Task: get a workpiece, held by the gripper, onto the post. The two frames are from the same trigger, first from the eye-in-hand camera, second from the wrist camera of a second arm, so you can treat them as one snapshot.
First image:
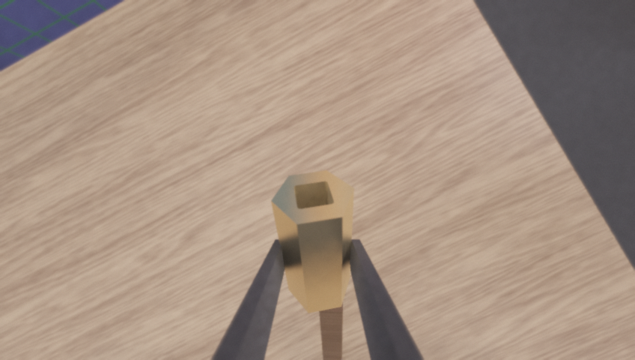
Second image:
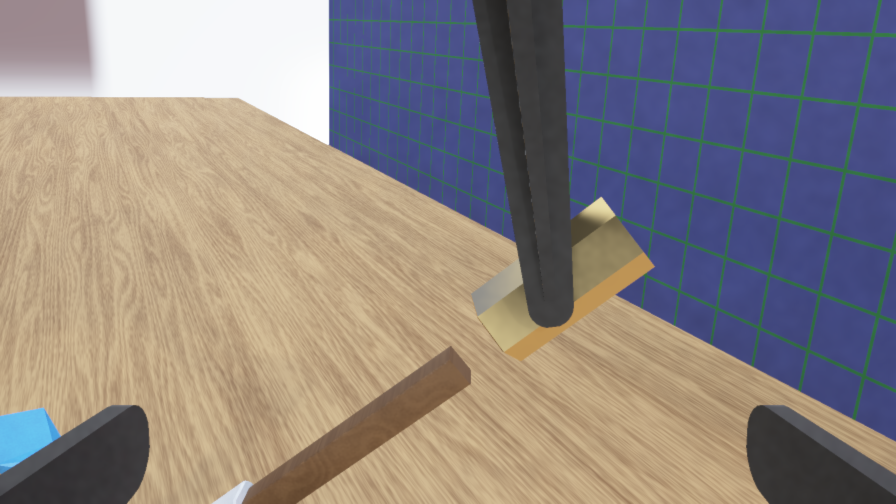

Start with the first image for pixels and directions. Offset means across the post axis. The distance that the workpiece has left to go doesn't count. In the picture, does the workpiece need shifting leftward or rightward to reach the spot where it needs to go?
It needs shifting rightward.
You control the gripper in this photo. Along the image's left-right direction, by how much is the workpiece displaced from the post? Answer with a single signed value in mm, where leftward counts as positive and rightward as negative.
+4 mm
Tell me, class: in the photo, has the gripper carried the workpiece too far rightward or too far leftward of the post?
It has carried it too far leftward.
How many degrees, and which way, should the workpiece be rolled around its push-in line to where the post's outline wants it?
15° clockwise.
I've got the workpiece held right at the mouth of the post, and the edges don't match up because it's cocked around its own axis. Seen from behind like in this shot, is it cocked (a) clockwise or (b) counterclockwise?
b
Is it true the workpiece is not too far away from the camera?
Yes
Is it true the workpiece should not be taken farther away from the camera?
No
